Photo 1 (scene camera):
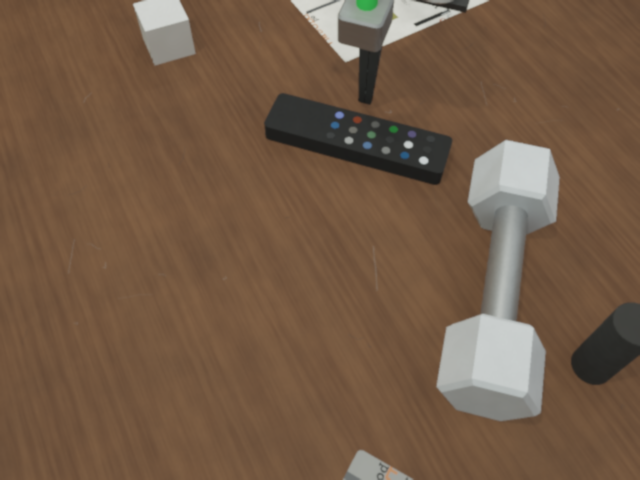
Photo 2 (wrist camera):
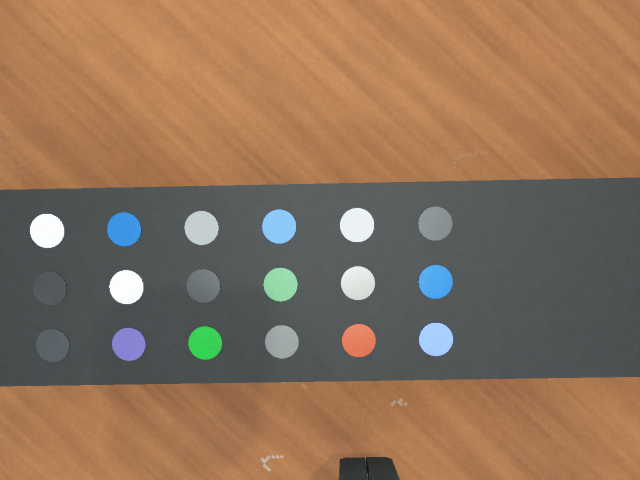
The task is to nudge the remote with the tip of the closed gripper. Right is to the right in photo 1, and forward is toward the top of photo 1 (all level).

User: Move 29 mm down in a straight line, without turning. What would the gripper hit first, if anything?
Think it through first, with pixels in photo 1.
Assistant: Path of the gripper's tip: (365, 102) to (362, 124)
Height above the table: 6 mm to -23 mm
After 7 mm, a finger hits the table at (363, 108).
Answer: The table
